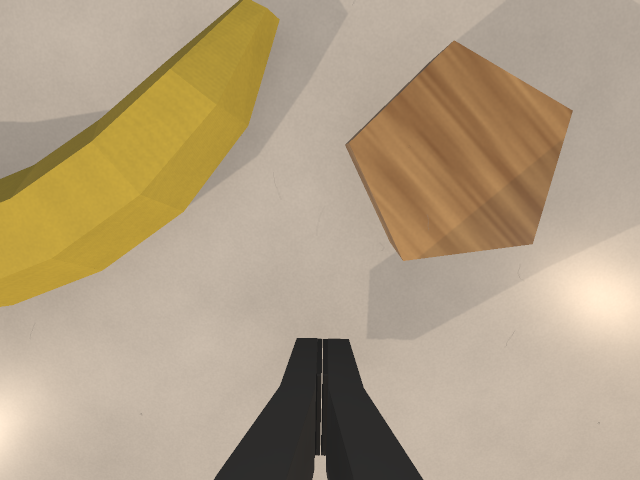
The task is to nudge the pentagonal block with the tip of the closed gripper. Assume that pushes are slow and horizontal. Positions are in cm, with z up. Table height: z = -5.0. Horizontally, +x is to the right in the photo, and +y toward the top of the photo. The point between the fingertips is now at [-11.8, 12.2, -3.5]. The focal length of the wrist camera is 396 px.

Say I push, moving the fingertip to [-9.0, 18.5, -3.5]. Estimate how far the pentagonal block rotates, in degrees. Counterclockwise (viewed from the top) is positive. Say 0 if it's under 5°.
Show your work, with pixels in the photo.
The push goes from [322, 374] to [439, 140].
In the photo, it goes mostly up.
The center of mass is at [448, 162]. Projected to the push's height, it's at [453, 162].
The push's line passes left of the center of mass.
Pushing up, left of the center of mass, turns it clockwise.
Answer: -15

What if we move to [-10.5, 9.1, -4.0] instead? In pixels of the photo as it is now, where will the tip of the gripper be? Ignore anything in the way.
[366, 455]
